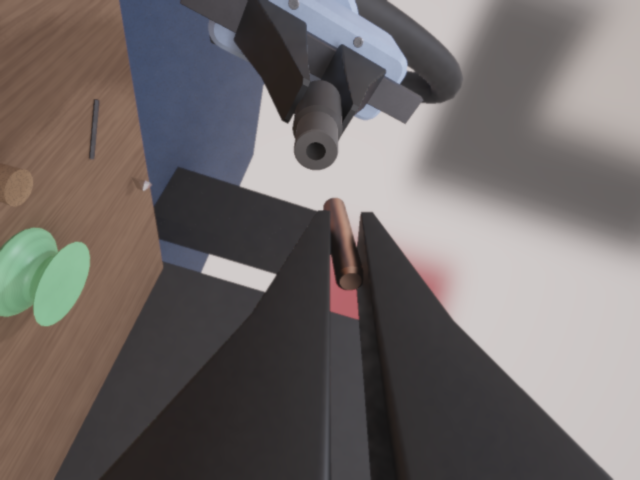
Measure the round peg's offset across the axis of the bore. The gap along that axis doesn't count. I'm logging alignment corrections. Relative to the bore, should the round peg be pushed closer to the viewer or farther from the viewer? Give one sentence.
It should be pushed closer to the viewer.

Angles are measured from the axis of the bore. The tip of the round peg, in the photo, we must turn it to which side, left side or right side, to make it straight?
right

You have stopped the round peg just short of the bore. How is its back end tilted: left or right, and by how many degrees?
Right, 5°

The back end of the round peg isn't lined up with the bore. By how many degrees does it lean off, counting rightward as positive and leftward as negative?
+5°

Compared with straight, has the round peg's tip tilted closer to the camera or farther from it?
Farther from the camera.

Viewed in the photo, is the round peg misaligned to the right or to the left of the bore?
Right

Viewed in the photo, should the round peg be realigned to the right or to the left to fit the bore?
Left
